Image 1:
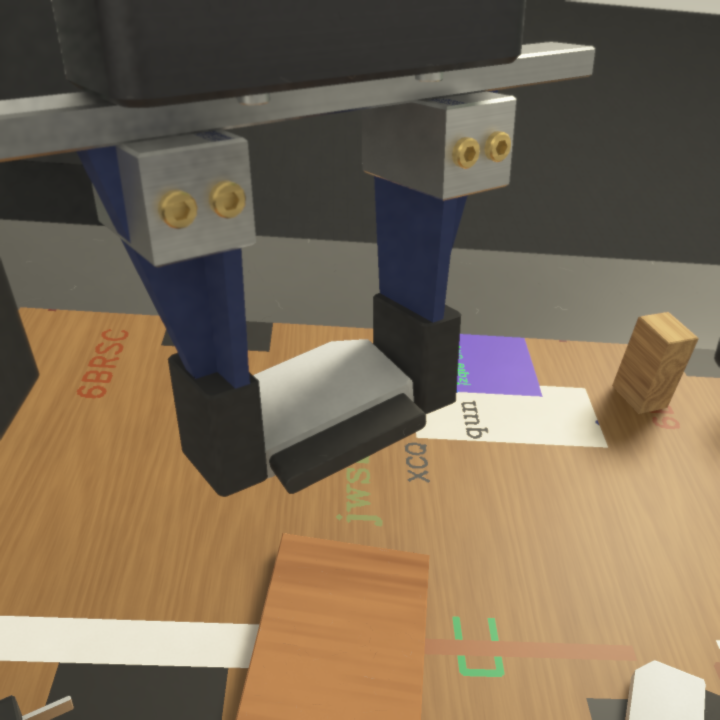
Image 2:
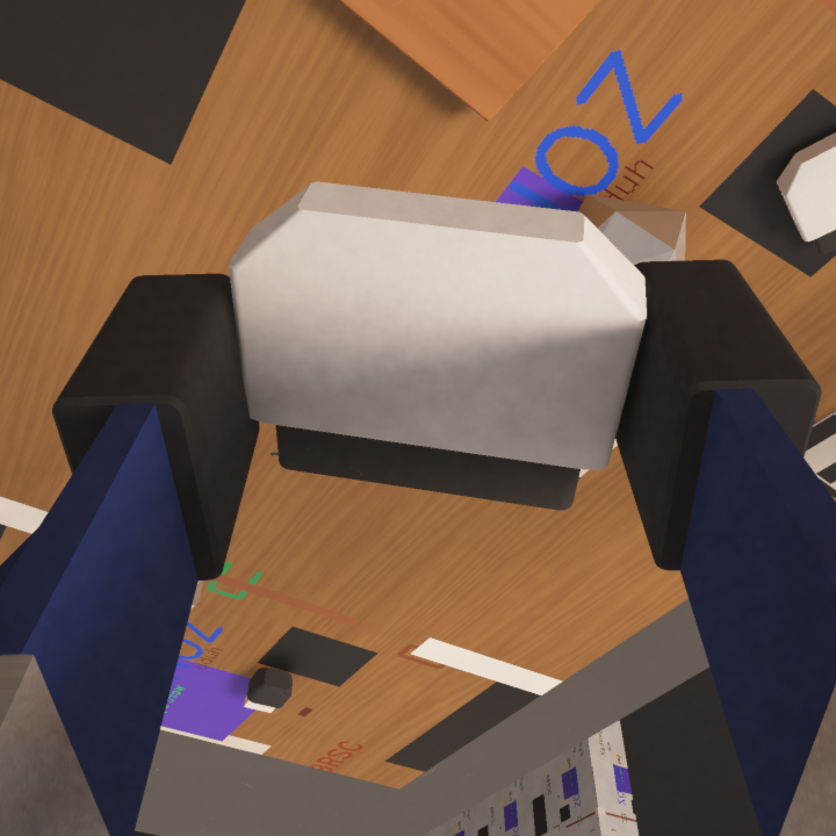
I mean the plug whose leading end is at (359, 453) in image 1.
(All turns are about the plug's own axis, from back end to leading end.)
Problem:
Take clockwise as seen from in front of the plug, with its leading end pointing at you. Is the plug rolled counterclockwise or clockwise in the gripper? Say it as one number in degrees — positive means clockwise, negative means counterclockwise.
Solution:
-10
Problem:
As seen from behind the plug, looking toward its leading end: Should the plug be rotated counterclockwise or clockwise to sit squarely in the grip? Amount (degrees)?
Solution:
counterclockwise, 10°
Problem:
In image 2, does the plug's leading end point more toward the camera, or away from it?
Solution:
away
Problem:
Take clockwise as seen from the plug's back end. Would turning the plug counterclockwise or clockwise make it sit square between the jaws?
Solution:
counterclockwise
